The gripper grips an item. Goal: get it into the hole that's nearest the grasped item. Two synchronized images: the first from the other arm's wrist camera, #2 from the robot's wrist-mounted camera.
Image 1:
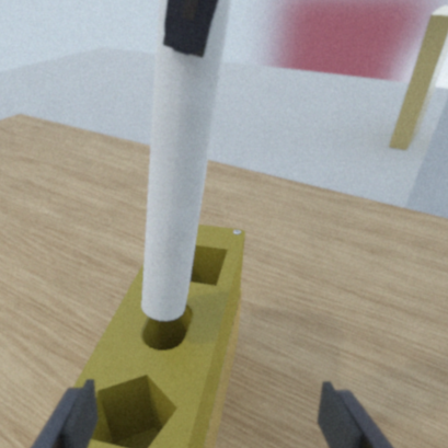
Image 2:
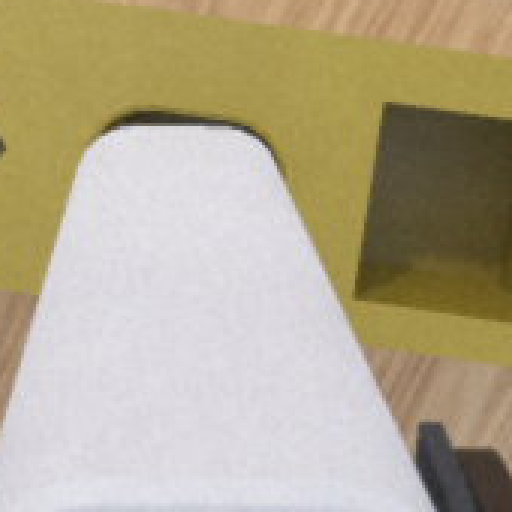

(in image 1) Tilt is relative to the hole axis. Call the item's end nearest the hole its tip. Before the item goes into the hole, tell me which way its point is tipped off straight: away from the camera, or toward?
Toward
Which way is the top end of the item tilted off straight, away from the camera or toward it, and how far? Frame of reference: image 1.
Away from the camera, 2 degrees
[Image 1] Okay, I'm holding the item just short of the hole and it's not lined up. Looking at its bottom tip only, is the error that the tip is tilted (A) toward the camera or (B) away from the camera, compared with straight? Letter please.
A
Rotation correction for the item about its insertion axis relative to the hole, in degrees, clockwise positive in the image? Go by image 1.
+7
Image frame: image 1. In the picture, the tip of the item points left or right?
left
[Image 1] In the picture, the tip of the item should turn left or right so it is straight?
right
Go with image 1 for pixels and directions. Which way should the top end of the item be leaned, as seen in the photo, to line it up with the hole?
Left
